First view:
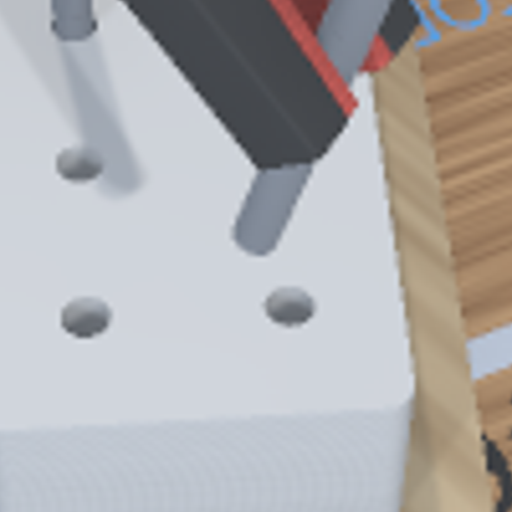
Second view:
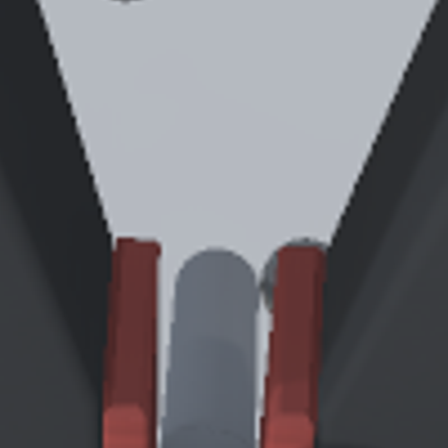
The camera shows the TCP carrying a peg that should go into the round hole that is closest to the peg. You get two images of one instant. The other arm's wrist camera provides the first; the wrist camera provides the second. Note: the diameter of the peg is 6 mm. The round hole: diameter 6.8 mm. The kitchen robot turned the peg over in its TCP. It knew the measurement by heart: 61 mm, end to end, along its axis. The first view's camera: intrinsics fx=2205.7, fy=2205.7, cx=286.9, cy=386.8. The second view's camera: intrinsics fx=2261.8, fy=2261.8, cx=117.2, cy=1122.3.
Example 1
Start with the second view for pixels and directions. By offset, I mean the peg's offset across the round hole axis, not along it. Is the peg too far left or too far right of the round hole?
left

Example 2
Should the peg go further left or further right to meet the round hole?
right

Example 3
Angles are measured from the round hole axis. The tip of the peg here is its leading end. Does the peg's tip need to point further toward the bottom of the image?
Yes

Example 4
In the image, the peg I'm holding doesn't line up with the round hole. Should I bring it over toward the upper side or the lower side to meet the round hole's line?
lower

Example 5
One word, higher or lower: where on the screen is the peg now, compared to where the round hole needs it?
higher

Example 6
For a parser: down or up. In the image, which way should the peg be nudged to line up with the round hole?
down
